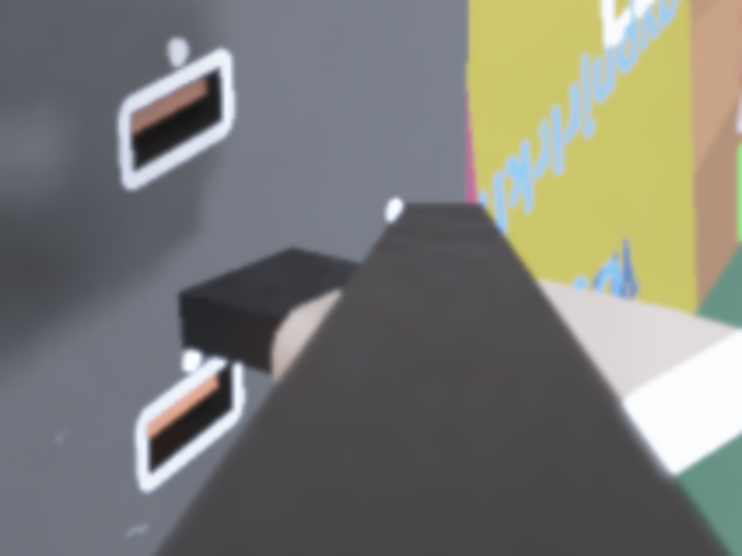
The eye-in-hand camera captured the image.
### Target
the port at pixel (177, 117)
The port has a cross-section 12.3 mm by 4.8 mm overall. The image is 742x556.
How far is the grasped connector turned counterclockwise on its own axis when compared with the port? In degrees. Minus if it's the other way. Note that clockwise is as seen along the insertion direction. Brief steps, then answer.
Across its tip, its midline runs from (235, 267) to (239, 325)
Matched to the port, that would run from (233, 268) to (240, 324)
So it's rolled about 3° clockwise
Answer: -3
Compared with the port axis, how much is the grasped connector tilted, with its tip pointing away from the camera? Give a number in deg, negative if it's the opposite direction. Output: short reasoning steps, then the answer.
If it were straight, the grasped connector would be seen about 60° from end-on
It's seen about 47° from end-on
Its back end leans 60 - 47 = 13° toward the camera, so its tip points away from the camera
Answer: 13
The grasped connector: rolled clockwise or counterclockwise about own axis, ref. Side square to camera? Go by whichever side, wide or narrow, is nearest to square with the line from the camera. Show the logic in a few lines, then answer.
Across its tip, its midline runs from (235, 267) to (239, 325)
Square to the camera, that would run from (245, 266) to (229, 326)
So it's rolled about 27° counterclockwise
Answer: Counterclockwise
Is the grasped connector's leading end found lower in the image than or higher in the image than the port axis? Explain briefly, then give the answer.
Tip at (237, 296), port at (177, 117)
Gap along the axis ≈ 8.1 mm
Pushed straight in, it lands at (145, 274)
Its miss has a component of 160.3 px down in the image
Scale that way ≈ 13.39 px/mm
Offset = 160.3 / 13.39 = 12.0 mm
Answer: Lower
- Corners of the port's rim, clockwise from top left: (127, 113), (222, 63), (224, 121), (131, 175)
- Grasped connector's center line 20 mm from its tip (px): (447, 350)
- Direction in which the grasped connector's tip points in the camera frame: [-0.79, -0.14, 0.59]
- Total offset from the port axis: 12.0 mm
